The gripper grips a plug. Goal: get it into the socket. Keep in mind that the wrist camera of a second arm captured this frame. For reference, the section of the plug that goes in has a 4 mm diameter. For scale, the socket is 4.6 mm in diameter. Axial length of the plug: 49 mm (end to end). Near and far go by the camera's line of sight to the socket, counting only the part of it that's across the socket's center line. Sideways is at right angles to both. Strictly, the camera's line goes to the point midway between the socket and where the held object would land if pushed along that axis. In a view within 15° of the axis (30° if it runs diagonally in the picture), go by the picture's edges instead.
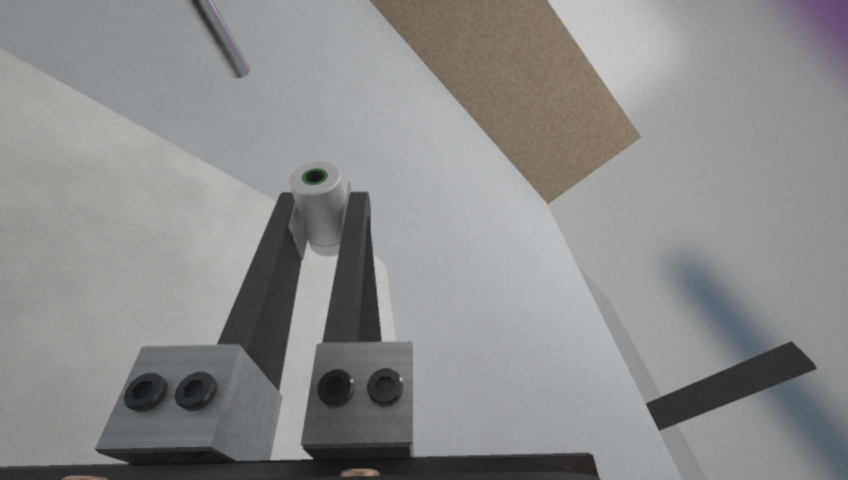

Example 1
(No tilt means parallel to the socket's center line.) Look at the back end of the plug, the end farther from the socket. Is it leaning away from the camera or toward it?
Toward it
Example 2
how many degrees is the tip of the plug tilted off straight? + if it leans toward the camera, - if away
-7°
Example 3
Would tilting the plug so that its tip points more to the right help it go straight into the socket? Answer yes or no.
no
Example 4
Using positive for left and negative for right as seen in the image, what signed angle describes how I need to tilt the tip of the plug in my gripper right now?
10°
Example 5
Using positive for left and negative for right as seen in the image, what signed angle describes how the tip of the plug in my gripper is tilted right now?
-10°
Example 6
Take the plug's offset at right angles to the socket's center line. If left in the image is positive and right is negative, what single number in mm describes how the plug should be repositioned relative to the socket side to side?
-8.2 mm
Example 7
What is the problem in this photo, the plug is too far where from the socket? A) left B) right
A
